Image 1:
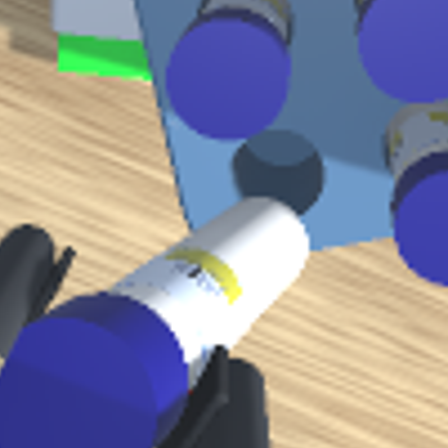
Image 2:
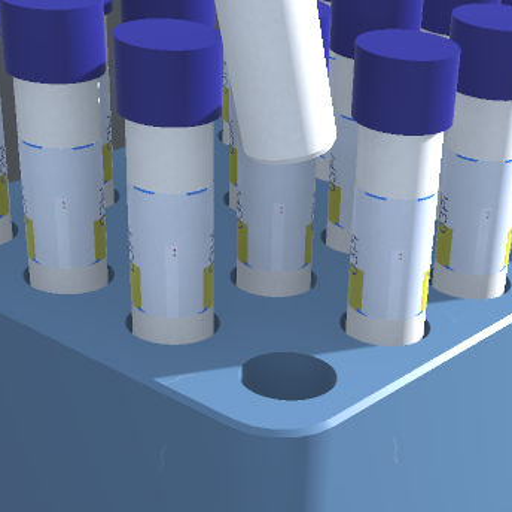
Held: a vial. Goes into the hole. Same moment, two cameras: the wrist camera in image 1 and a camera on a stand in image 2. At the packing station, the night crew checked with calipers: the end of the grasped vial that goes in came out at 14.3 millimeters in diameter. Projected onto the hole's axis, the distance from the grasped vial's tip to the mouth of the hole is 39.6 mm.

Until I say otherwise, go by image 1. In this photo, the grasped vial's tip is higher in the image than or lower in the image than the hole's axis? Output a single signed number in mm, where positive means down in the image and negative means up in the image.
+0.2
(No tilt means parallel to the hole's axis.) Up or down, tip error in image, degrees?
Down 7°
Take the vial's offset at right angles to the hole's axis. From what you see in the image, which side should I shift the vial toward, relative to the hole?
The right
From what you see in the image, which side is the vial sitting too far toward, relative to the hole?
The left
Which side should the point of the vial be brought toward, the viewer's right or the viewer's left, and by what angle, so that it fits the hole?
The viewer's left, 9°
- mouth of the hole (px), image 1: (276, 175)
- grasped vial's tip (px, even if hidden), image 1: (261, 243)
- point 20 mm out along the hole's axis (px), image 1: (273, 206)
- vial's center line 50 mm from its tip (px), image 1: (177, 315)
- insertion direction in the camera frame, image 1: [0.06, -0.28, 0.96]
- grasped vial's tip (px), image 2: (291, 148)
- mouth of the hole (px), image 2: (288, 375)
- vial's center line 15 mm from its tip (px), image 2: (273, 48)
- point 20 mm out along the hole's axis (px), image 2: (292, 266)
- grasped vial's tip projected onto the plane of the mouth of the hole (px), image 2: (283, 377)
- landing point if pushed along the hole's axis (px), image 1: (270, 176)
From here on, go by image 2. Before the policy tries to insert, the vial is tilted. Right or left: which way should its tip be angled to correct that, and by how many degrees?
Left, 12 degrees
